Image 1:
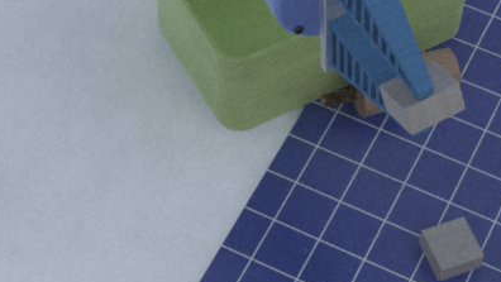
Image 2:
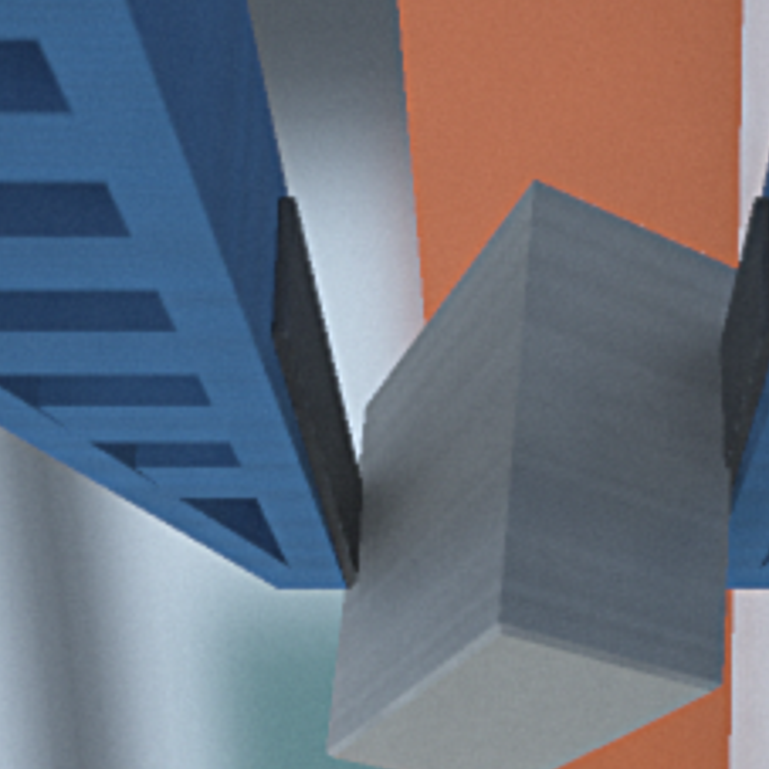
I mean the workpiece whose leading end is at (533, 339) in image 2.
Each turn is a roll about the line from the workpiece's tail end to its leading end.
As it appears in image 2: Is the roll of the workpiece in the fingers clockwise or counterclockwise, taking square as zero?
clockwise
